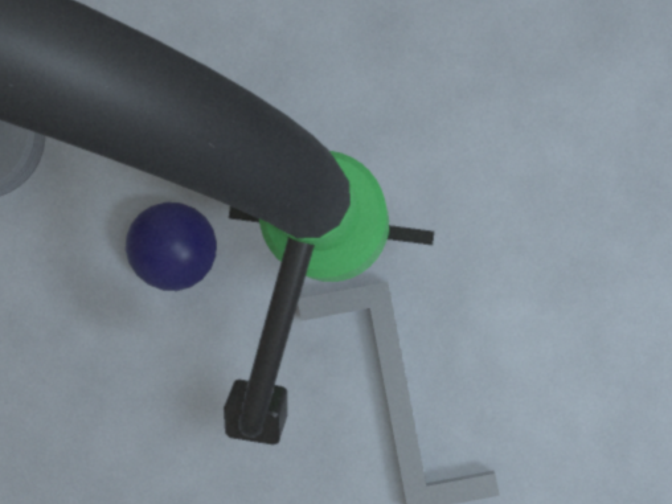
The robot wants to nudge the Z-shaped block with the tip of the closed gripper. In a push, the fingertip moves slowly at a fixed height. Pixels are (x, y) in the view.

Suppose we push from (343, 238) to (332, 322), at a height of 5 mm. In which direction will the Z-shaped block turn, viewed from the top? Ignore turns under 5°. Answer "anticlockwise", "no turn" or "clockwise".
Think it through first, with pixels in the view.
In the view, it goes mostly down.
The center of mass is at (398, 396).
The push's line passes left of the center of mass.
Pushing down, left of the center of mass, turns it counterclockwise.
Answer: anticlockwise
